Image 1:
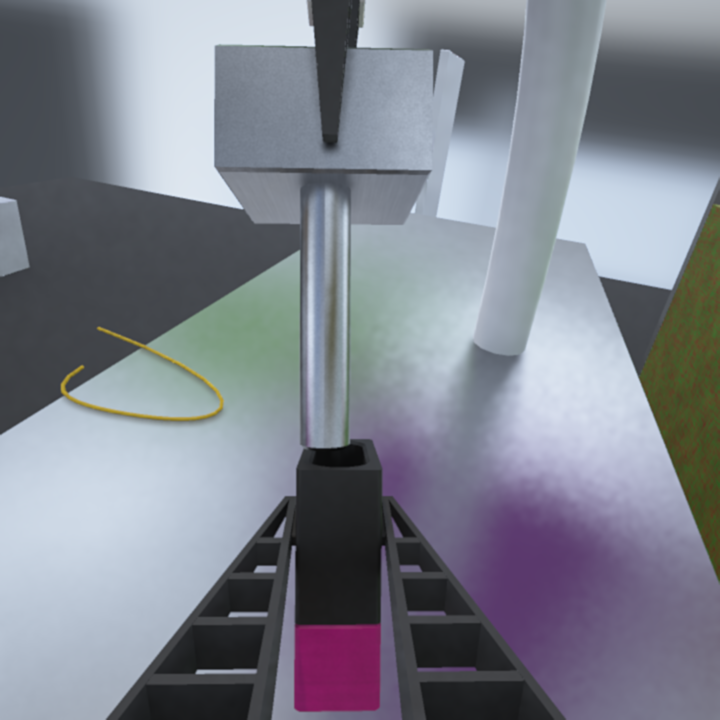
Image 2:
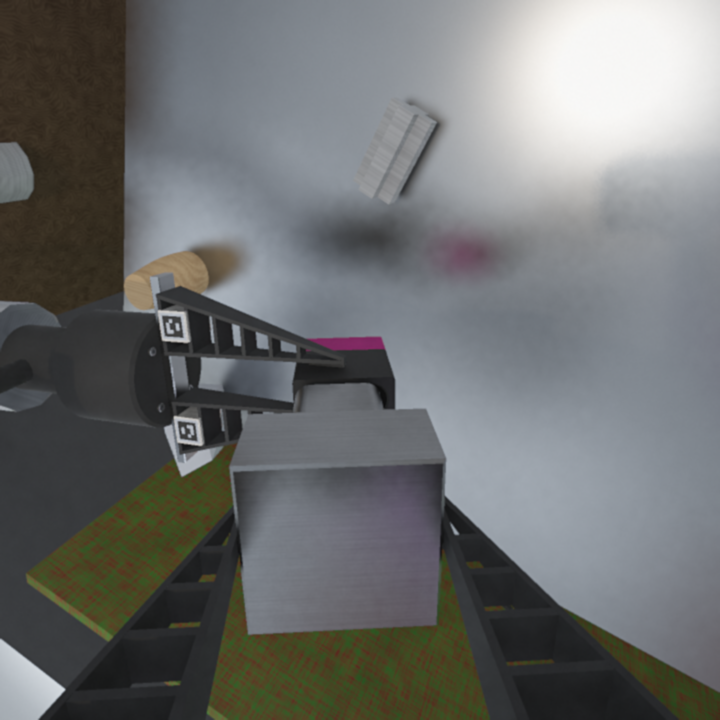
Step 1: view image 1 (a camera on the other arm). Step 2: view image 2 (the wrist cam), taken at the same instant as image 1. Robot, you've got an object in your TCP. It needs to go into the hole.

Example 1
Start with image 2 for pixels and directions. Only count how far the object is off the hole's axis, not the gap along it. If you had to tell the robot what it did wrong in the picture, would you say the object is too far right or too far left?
I'd say it's too far left.

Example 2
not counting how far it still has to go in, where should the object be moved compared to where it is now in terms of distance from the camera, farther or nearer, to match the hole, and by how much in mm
farther, 5 mm

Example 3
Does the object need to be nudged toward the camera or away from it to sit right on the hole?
Away from it
